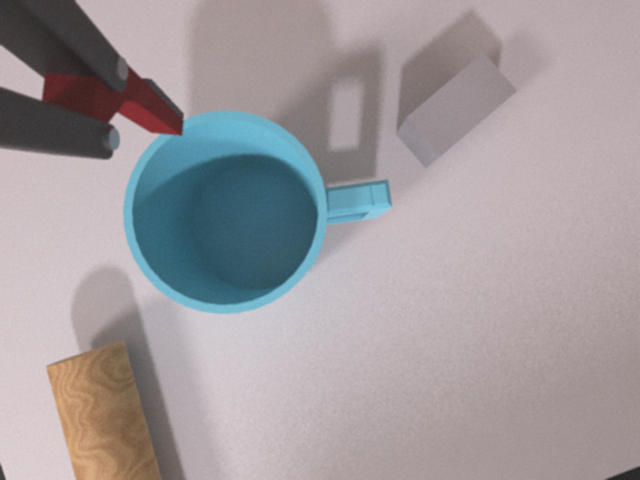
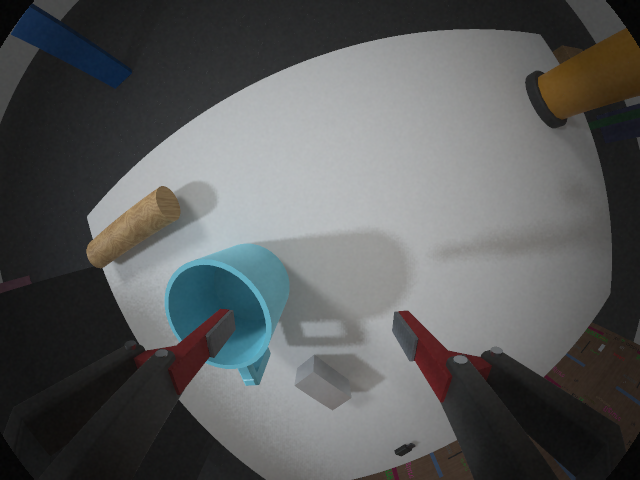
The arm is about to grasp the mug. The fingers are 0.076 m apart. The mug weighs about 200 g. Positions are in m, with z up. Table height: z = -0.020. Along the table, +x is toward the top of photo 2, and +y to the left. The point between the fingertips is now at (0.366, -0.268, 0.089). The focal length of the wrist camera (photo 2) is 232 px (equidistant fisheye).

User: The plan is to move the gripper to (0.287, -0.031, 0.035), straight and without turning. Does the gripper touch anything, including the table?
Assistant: Yes

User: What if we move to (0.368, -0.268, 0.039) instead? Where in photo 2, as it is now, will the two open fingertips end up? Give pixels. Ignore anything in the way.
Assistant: (260, 286) and (372, 287)

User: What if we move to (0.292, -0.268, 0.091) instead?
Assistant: (253, 422) and (376, 424)

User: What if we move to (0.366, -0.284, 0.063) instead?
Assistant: (276, 302) and (405, 300)

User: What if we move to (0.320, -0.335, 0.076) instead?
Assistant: (362, 378) and (468, 362)
